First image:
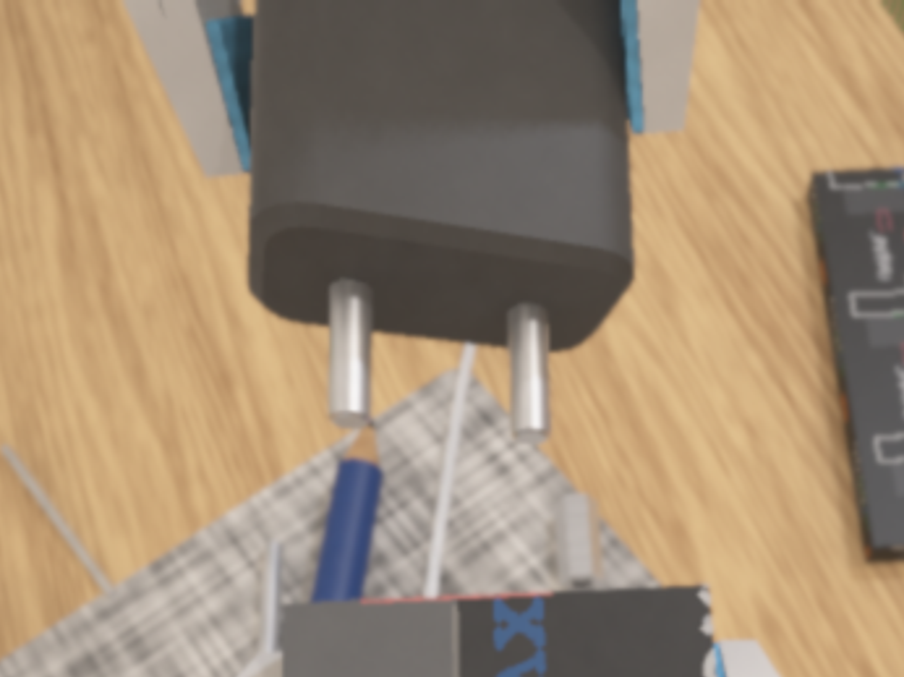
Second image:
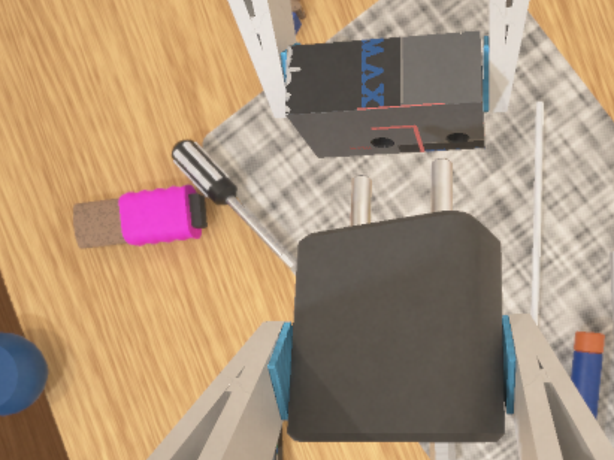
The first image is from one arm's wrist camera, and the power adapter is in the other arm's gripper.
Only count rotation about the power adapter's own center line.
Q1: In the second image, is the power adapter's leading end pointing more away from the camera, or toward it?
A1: Away
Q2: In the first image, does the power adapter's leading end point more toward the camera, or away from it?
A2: Toward
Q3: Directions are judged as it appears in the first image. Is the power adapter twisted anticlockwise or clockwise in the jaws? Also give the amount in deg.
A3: 22.9 degrees clockwise
